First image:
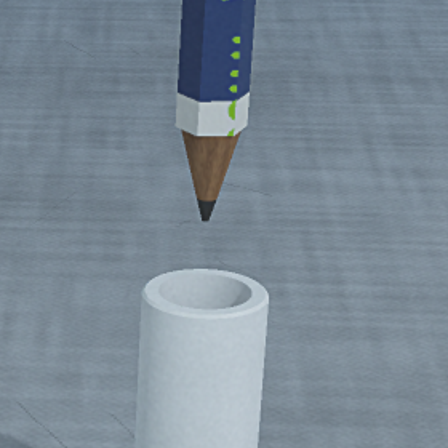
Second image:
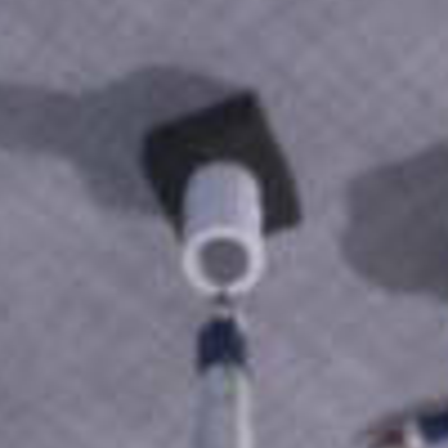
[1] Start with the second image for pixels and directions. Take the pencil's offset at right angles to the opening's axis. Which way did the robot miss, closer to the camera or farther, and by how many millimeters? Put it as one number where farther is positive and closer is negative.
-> +0.7 mm
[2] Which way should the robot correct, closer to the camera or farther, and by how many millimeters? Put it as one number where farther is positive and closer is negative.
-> -0.7 mm
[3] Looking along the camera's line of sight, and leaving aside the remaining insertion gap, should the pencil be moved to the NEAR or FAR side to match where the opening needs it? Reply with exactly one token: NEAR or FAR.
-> NEAR
